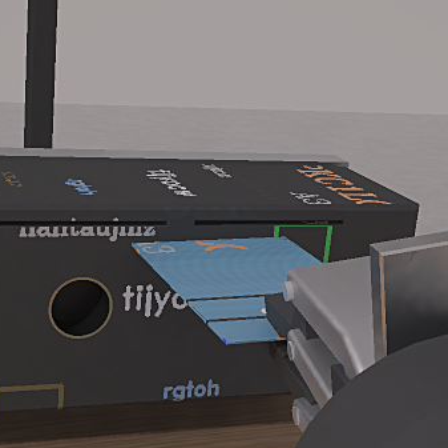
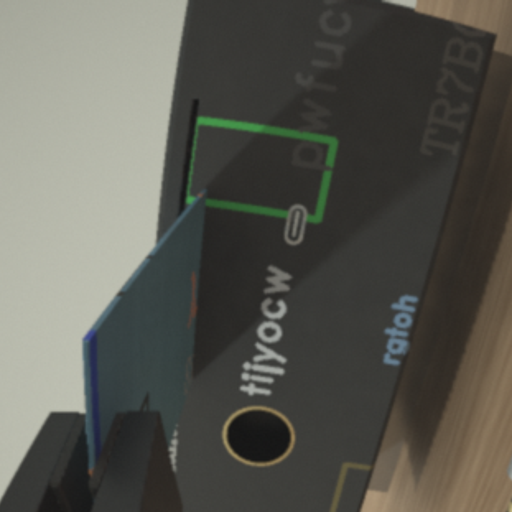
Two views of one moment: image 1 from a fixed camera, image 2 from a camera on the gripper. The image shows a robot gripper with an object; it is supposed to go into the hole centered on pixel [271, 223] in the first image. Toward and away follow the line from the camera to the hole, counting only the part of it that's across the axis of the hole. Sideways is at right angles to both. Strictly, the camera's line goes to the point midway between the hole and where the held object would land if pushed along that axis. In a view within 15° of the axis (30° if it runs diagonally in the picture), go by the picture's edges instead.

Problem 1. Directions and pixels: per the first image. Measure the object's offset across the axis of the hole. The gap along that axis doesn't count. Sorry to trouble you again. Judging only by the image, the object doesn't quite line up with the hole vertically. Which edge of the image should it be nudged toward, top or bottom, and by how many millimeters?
Top, 3.8 mm
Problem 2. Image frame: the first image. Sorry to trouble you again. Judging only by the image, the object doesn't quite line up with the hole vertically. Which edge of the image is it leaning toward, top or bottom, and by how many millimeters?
Bottom, 3.8 mm
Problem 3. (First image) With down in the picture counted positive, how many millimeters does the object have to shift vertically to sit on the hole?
-3.8 mm
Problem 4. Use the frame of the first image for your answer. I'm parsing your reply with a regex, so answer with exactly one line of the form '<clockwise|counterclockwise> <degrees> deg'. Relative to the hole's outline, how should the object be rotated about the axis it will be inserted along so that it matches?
clockwise 1.7 deg
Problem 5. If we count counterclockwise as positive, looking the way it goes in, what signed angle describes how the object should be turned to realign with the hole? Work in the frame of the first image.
-1.7°
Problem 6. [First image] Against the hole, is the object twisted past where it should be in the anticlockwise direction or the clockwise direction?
anticlockwise
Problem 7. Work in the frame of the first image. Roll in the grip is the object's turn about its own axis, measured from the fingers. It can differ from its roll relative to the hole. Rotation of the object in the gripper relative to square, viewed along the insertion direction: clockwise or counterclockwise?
Clockwise
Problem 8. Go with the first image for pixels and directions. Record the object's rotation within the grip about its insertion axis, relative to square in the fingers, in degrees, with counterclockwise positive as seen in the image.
-9.5°
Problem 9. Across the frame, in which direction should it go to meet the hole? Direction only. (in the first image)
right
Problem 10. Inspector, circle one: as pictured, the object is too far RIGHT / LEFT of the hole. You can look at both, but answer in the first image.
Left
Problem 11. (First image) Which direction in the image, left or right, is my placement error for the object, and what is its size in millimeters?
Left, 21.9 mm
